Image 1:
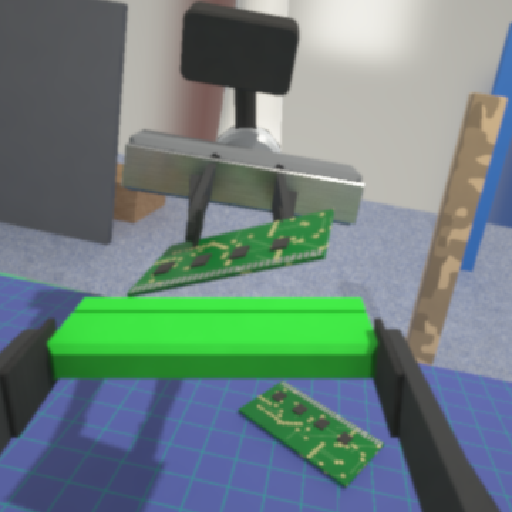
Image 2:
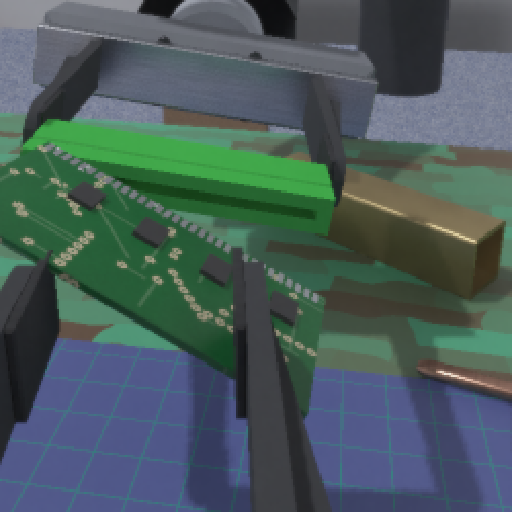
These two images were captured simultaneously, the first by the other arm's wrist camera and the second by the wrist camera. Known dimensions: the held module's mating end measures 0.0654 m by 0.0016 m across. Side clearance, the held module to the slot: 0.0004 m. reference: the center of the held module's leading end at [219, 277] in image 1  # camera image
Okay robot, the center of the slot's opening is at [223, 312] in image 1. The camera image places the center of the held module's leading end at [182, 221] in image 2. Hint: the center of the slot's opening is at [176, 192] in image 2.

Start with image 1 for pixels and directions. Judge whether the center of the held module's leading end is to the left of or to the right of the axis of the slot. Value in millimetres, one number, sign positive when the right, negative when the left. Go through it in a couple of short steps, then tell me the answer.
Leading end at [219, 277], slot at [223, 312]
Gap along the axis ≈ 18.0 mm
Pushed straight in, it lands at [212, 306]
Its miss has a component of 12.6 px to the left
Scale that way ≈ 3.76 px/mm
Offset = 12.6 / 3.76 = 3.4 mm
Answer: -3.4
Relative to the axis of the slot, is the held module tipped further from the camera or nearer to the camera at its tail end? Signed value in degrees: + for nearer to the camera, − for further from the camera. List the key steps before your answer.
Leading end at [219, 277]
30 mm back along its center line: [243, 238]
If it were straight, that would be at [228, 242]
The difference has a component of 8.5 px nearer to the camera
At about 2.61 px/mm, that's 8.5 / 2.61 = 3.3 mm
Its tail end leans asin(3.3 / 30) = 6° that way, so its leading end points further from the camera
Answer: 6
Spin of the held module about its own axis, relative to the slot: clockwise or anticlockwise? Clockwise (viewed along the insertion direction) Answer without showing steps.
clockwise
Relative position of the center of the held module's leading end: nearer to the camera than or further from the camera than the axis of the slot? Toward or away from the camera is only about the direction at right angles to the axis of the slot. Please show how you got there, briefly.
Image 1: leading end at [219, 277], slot at [223, 312]
Image 2: leading end at [182, 221], slot at [176, 192]
Let g be the gap along the axis, d the offset away from image 1's camera, and s the offset to the right in image 1
s ≈ -3.4 mm
In image 1 it looks 9.9 mm out along the axis: 0.49 g - 0.87 d - 0.02 s = 9.9
In image 2 it looks 5.4 mm out along the axis: 0.41 g + 0.86 d + 0.3 s = 5.4
Solving: g = 18.0 mm, d = -1.1 mm
Answer: nearer
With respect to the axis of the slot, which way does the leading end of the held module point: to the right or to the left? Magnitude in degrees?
left, 9°
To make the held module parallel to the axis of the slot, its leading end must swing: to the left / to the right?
right
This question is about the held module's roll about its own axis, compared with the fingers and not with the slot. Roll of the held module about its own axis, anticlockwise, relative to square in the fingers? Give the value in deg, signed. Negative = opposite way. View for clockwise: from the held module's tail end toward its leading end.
-28
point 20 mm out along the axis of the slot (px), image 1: [230, 280]
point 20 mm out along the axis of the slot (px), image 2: [166, 231]
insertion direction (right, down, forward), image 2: [0.02, -0.28, 0.96]
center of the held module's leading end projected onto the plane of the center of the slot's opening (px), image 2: [190, 186]
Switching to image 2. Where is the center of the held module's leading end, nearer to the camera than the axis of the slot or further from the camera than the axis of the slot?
nearer
